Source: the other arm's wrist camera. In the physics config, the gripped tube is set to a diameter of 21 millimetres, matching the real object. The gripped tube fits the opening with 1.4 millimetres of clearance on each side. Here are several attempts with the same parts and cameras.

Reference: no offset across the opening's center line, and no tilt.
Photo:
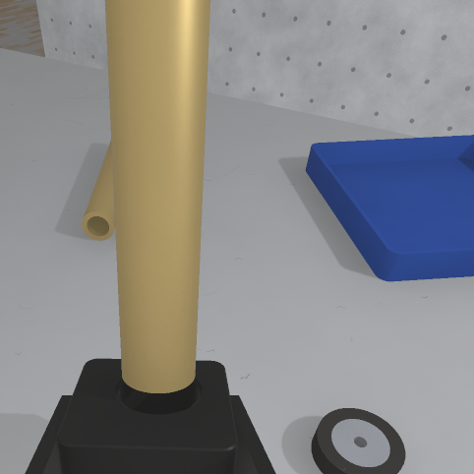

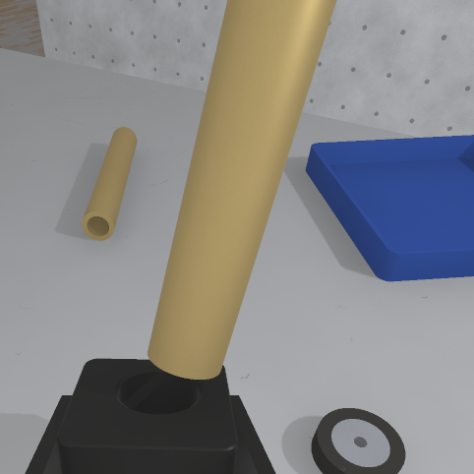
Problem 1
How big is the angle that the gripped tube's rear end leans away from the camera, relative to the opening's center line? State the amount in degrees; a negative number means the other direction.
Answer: 2.0

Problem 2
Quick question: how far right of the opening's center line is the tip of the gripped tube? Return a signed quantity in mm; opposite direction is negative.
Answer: 7.2

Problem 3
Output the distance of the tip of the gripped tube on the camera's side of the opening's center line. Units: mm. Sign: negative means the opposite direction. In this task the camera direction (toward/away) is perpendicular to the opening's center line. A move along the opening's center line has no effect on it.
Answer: 1.3

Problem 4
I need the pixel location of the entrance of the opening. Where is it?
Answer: [158, 388]

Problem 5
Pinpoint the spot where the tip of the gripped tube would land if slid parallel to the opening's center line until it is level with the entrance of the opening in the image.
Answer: [183, 391]

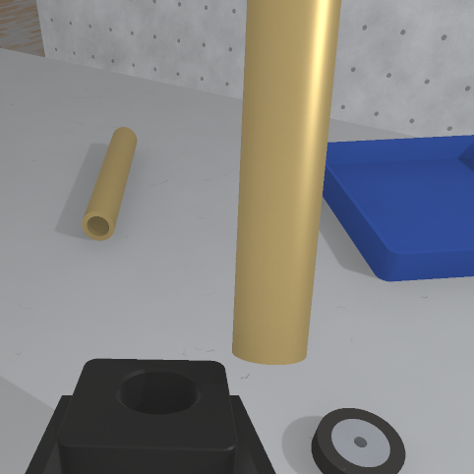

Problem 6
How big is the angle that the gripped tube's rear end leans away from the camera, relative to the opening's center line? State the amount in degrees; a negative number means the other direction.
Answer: 8.8

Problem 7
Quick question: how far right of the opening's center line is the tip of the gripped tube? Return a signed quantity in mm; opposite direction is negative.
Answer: 31.1

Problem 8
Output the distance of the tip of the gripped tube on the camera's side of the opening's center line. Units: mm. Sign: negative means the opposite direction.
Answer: -9.1

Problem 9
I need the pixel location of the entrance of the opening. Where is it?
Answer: [158, 388]

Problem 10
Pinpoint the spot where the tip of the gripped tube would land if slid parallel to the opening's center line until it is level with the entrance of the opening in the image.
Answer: [265, 380]

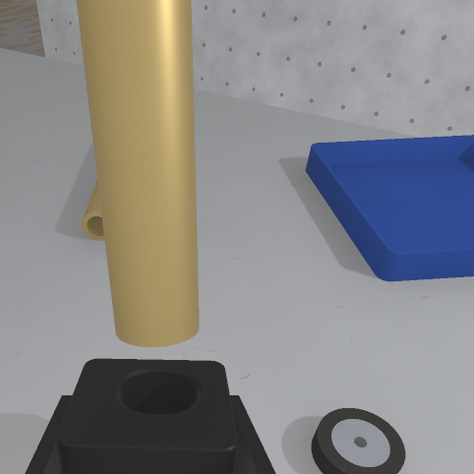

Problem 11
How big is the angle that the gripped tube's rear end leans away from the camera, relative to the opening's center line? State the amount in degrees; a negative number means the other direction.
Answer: 0.0

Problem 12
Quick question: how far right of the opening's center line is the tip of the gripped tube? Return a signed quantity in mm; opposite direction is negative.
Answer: -0.3

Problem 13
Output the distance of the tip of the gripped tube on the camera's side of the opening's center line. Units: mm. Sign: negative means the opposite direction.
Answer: 8.8

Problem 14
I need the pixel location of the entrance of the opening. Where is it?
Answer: [158, 388]

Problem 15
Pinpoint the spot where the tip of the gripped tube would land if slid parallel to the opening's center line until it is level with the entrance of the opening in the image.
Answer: [157, 405]

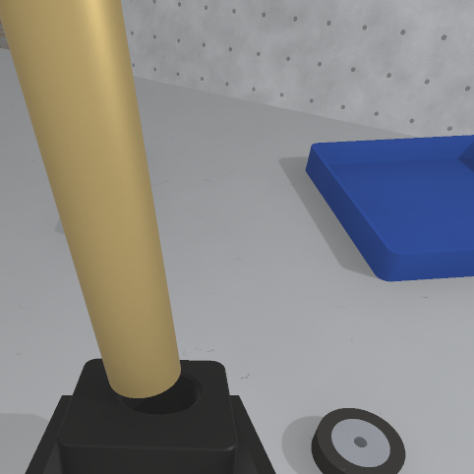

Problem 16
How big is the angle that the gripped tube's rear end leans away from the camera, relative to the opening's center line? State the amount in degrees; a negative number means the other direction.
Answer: -10.6

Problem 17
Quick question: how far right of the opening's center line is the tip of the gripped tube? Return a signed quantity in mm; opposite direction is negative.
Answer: -4.0

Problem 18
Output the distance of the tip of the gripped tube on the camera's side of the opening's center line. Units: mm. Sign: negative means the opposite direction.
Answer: 0.0

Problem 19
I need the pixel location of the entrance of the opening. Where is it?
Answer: [158, 388]

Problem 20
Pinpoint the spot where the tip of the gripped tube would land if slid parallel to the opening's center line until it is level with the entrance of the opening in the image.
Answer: [144, 389]

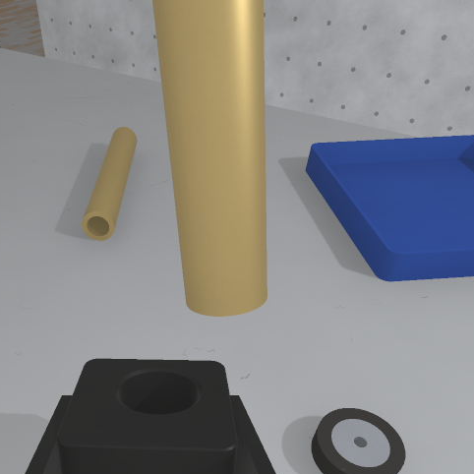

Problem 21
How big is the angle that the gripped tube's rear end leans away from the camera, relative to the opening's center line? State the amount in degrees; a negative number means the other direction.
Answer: -3.4

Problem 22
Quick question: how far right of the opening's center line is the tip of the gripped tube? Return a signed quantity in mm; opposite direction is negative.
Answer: 17.7

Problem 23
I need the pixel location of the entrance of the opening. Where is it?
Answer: [158, 388]

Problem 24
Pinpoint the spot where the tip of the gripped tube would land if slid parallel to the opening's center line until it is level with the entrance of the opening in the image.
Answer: [219, 389]

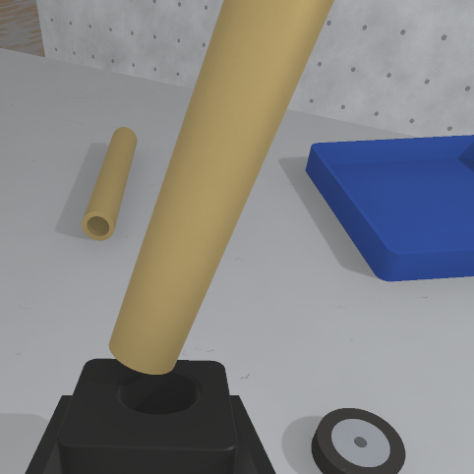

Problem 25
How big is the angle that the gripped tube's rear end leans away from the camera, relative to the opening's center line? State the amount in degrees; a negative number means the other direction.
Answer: -4.3

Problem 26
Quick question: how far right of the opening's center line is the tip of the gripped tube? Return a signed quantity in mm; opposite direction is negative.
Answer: -4.7

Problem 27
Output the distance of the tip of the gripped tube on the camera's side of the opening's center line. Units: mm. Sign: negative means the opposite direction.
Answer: -8.9

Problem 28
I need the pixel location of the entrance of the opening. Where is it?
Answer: [158, 388]

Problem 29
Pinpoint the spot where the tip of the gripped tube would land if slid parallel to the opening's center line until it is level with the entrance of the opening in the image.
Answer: [142, 373]

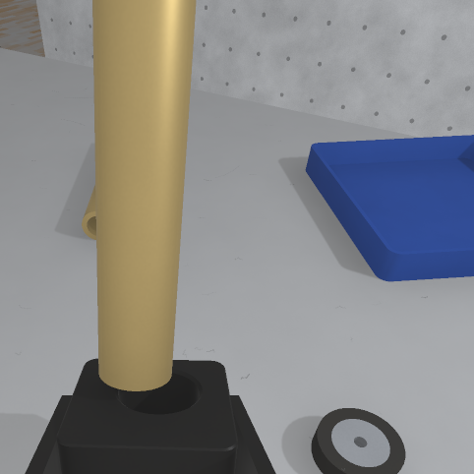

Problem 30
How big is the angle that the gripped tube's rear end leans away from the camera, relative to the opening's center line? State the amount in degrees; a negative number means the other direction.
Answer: 0.9

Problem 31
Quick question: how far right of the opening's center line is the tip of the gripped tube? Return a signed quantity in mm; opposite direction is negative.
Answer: -6.7

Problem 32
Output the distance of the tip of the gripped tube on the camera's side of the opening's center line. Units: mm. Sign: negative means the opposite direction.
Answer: -0.7

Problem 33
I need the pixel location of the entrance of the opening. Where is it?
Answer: [158, 388]

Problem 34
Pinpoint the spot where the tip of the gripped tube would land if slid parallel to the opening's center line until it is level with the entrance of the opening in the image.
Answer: [135, 387]
